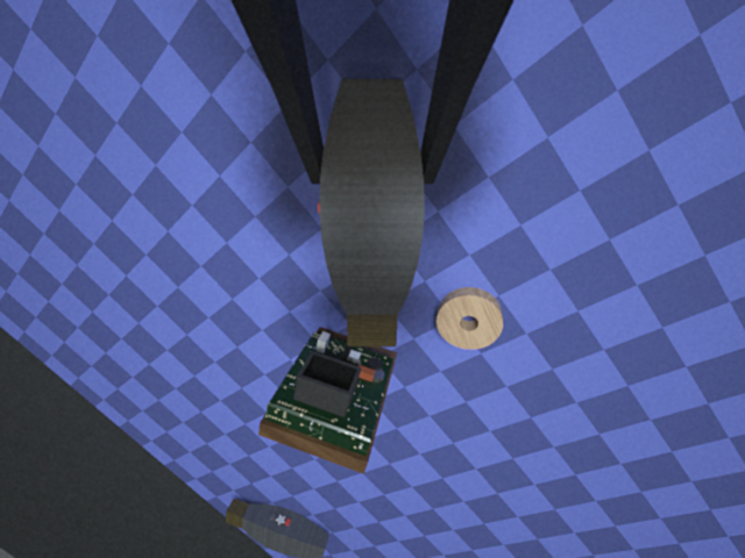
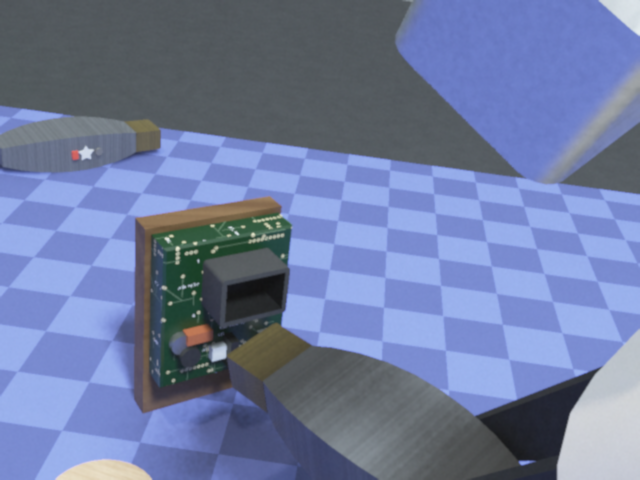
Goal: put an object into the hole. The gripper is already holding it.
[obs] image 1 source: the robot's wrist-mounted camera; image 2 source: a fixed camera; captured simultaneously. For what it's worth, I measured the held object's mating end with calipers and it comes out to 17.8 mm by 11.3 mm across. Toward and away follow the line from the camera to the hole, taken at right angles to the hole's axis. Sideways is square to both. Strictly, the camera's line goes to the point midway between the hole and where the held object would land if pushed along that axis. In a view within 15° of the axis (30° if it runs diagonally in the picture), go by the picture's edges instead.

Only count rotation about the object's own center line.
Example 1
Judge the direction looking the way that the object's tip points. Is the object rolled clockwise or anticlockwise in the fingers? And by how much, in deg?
1.2 degrees clockwise
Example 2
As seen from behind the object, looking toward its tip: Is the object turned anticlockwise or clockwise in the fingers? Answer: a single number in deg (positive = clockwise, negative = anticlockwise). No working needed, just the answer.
1.2
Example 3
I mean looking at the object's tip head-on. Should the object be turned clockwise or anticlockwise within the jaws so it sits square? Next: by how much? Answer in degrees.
1.2 degrees clockwise
